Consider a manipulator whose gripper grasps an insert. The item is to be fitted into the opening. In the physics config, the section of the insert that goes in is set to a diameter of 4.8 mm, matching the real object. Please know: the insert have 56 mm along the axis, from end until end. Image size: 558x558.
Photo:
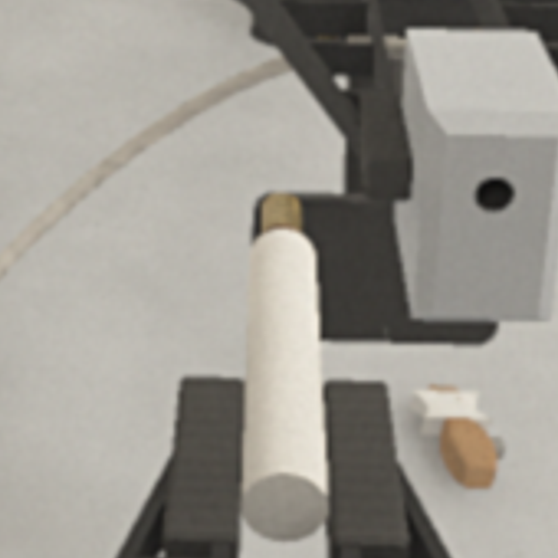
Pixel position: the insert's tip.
(281, 207)
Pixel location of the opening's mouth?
(494, 194)
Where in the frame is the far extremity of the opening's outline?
(496, 212)
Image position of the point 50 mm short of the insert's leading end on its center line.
(284, 464)
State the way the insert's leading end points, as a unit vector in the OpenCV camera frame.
[0.02, -0.38, 0.92]
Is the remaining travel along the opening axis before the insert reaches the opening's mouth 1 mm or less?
No
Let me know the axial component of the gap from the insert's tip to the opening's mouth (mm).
5.6 mm
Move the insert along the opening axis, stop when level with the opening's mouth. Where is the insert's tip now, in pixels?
(281, 186)
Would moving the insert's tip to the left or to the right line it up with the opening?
Right
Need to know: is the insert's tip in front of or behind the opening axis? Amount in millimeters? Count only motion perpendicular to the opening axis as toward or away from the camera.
In front, 6.2 mm
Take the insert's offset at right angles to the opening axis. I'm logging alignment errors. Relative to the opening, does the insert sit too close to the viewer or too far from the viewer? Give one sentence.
It sits too close to the viewer.
